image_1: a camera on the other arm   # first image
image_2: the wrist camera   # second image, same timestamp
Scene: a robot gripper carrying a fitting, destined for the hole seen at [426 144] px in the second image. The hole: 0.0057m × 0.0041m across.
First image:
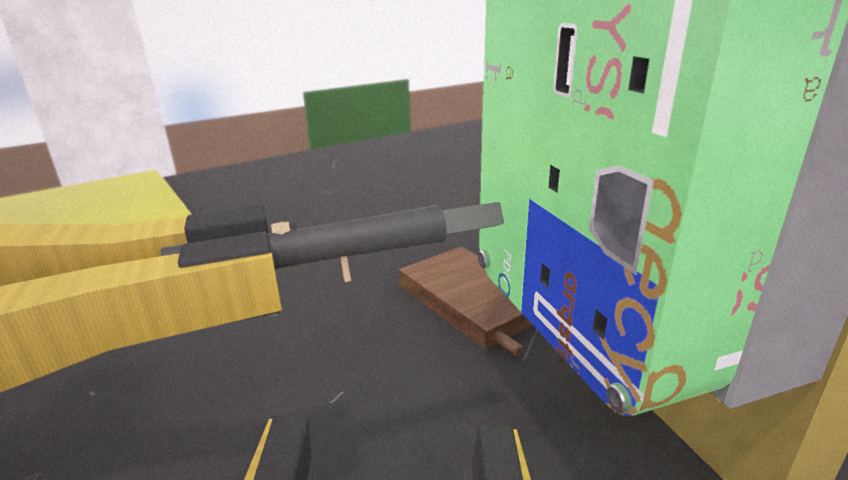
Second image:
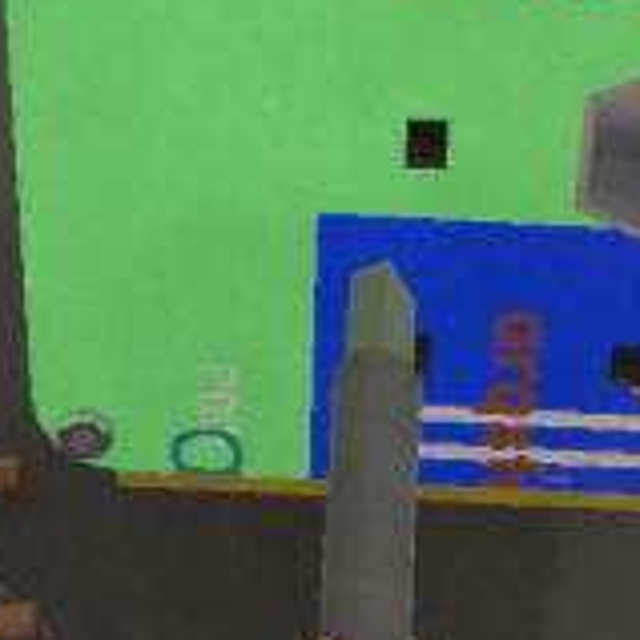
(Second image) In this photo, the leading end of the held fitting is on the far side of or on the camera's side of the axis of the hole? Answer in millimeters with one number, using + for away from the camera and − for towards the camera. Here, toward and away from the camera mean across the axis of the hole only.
8

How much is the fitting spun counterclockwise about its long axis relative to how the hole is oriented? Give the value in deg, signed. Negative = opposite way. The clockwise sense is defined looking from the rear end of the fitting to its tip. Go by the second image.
29

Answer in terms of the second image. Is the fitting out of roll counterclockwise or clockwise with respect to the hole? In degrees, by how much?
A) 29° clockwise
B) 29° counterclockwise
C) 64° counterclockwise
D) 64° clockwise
B

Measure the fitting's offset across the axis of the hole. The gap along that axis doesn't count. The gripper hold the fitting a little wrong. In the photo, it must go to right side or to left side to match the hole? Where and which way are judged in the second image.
Right side

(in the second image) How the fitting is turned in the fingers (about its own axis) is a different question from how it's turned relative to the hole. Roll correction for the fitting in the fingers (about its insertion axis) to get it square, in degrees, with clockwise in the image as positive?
29°

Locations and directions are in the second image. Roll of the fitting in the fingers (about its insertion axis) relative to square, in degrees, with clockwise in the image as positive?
-29°
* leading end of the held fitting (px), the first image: (499, 213)
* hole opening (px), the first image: (553, 178)
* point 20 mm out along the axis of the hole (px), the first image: (474, 190)
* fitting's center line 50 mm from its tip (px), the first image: (284, 249)
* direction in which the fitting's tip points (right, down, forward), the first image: [0.95, -0.17, 0.27]
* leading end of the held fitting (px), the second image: (383, 284)
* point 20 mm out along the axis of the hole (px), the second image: (424, 265)
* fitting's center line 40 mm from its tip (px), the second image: (365, 609)
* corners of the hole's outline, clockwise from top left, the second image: (406, 117), (450, 119), (446, 170), (403, 168)
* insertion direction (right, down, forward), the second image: [0.00, -0.49, 0.87]
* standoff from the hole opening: 12 mm
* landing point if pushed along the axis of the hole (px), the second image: (387, 212)
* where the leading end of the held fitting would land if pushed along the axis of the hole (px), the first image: (543, 206)

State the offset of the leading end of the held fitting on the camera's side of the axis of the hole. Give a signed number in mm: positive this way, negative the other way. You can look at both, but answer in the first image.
-6

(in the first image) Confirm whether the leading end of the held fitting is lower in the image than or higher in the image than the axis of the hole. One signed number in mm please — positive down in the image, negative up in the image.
6

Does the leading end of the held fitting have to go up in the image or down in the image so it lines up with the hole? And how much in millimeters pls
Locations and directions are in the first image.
up, 6 mm
